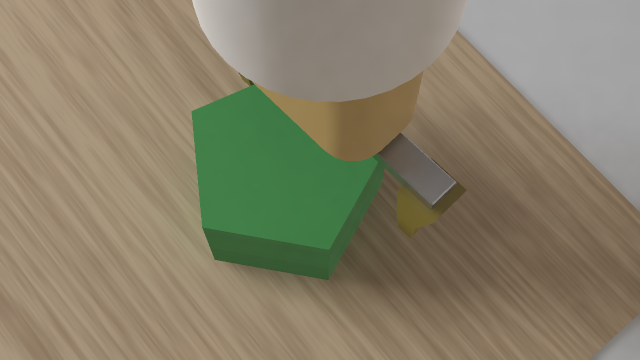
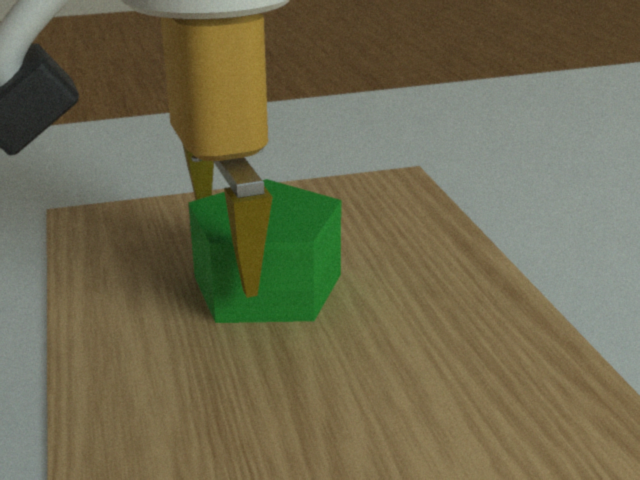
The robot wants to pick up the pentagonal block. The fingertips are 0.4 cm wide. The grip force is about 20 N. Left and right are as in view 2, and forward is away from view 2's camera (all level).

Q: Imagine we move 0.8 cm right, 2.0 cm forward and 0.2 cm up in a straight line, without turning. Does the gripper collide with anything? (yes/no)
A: yes
